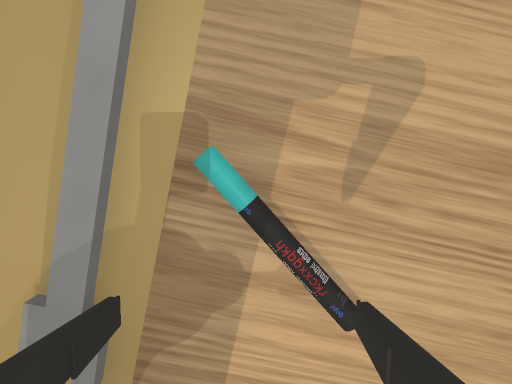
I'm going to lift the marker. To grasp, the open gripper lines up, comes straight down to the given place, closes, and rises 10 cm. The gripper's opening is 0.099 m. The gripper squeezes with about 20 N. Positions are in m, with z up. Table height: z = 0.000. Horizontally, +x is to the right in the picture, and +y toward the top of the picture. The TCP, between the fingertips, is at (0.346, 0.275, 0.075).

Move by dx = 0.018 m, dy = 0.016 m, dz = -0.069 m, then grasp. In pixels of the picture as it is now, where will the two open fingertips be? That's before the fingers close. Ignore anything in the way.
(196, 234) and (354, 236)

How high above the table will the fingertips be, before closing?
0.006 m

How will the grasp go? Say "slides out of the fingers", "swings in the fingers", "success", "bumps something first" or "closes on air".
success

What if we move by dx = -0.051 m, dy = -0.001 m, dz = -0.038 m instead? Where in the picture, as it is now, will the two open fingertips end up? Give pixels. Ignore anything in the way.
(59, 278) and (241, 281)

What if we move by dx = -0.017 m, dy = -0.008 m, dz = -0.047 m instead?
(126, 285) and (300, 288)

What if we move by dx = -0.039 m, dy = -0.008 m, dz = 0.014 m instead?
(5, 346) and (261, 352)
